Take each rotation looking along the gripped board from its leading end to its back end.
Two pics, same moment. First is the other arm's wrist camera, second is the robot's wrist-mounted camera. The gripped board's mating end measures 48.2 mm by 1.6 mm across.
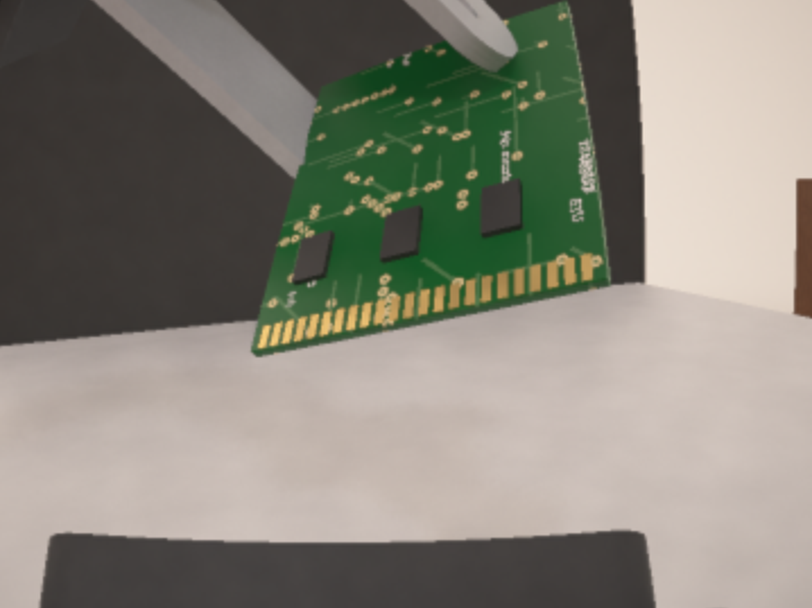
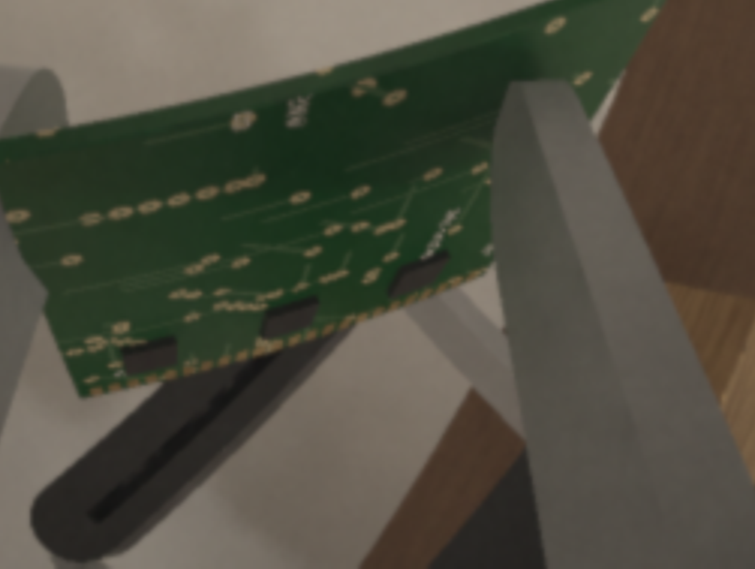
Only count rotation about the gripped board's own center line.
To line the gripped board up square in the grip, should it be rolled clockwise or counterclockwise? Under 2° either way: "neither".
counterclockwise
